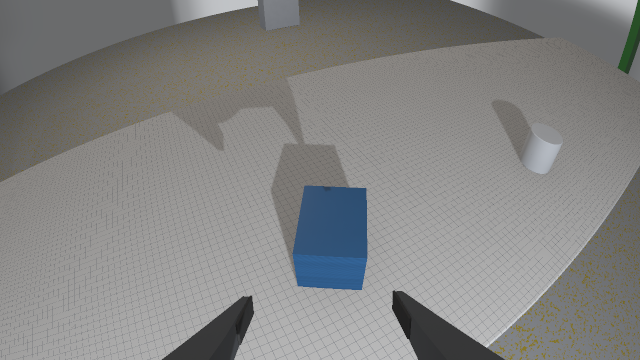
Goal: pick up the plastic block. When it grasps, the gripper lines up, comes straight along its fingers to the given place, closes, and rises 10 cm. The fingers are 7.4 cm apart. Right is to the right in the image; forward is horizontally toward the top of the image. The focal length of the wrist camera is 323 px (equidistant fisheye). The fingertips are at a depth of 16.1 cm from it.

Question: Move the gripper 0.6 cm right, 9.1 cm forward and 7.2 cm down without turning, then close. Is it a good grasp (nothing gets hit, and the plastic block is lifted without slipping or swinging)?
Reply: Yes
